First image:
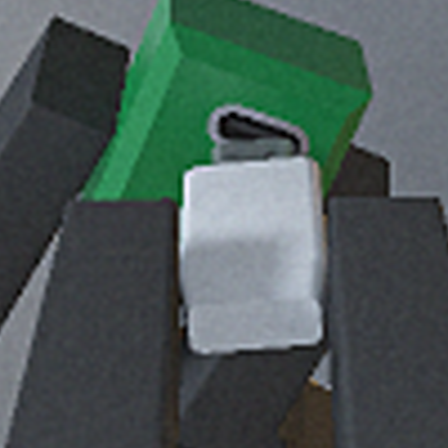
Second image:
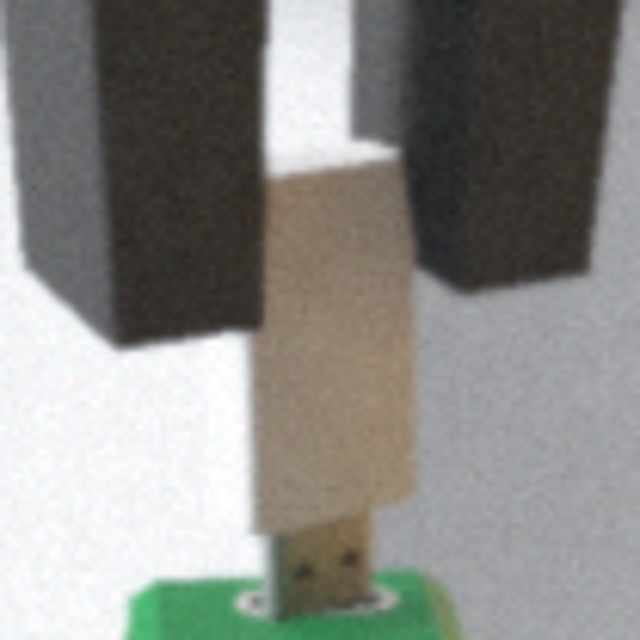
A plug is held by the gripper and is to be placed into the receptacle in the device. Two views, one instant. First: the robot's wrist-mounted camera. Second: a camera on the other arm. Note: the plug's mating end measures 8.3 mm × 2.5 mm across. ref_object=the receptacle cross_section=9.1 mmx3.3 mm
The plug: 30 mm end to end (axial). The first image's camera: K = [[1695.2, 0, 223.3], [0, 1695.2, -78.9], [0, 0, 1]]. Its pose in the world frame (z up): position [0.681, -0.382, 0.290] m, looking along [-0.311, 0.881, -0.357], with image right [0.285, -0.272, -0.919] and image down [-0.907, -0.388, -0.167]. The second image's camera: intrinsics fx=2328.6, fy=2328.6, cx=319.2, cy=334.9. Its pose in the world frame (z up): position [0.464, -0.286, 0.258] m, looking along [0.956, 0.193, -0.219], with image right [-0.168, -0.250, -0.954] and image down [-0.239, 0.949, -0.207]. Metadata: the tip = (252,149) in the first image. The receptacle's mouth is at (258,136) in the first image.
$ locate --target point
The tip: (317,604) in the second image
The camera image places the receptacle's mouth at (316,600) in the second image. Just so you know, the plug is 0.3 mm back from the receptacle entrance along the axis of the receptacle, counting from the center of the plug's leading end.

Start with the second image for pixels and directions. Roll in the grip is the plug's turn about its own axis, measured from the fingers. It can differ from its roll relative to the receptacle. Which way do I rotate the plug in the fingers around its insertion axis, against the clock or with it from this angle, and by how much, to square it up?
With the clock, 5.3°
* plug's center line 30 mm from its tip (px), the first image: (254,324)
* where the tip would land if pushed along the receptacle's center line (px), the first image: (252,148)
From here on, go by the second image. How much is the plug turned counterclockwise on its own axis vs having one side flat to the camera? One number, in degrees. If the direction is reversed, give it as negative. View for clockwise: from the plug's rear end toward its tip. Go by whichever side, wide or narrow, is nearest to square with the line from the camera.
32.1
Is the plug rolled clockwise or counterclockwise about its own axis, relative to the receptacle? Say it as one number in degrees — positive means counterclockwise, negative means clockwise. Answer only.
28.3
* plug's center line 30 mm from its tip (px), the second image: (309,161)
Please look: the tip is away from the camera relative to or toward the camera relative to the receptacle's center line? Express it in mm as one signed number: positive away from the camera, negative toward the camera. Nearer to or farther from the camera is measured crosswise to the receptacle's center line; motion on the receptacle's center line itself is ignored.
-2
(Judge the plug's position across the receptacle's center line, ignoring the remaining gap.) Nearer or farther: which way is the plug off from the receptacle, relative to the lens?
Nearer
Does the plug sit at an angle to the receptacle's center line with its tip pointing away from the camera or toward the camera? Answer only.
away
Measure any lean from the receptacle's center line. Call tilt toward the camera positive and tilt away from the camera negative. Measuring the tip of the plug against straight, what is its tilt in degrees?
-3.2°
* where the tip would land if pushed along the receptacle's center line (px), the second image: (317,609)
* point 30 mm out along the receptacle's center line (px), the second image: (311,156)
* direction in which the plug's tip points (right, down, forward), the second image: [0.02, 0.95, 0.30]
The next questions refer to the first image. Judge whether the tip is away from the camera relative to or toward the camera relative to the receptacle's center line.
away
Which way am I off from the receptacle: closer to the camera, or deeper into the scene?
Deeper into the scene.
